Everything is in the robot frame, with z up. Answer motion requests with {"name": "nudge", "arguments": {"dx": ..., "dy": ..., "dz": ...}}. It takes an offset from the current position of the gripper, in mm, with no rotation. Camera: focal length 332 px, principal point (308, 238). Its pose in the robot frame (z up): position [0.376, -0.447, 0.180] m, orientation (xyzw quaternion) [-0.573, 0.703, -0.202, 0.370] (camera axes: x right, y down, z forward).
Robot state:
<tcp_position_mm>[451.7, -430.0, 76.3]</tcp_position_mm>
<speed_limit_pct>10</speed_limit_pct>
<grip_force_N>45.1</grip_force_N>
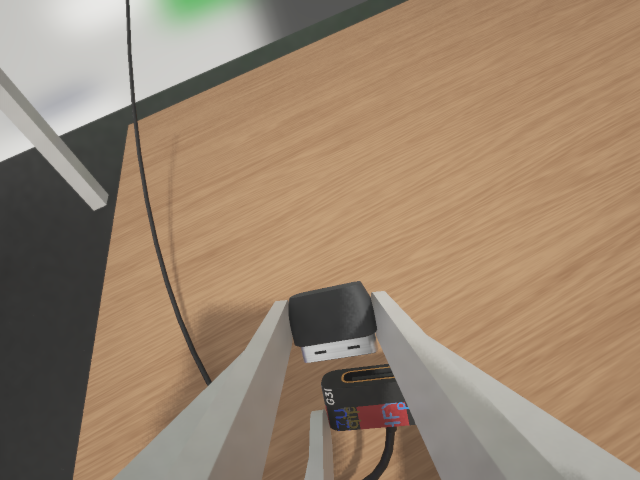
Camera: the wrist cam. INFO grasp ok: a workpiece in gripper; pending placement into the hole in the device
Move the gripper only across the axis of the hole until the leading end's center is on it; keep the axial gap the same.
{"name": "nudge", "arguments": {"dx": 4.4, "dy": -12.7, "dz": -4.8}}
